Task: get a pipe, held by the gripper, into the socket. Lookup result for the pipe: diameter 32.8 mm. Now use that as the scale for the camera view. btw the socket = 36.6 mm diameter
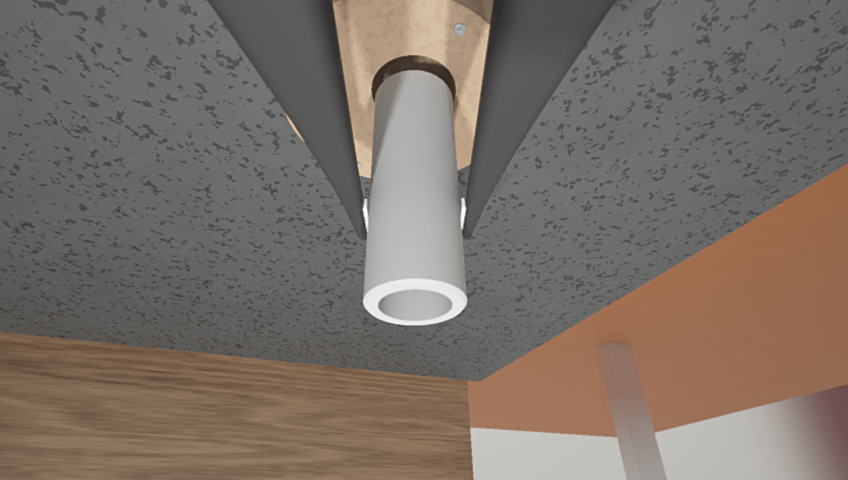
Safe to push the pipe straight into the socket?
Yes. It's lined up and straight, so slide it straight in.
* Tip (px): (413, 102)
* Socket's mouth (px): (413, 91)
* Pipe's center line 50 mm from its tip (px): (414, 195)
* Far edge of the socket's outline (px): (413, 123)
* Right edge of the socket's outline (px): (455, 91)
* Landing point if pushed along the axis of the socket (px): (413, 92)
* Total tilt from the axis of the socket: 0°
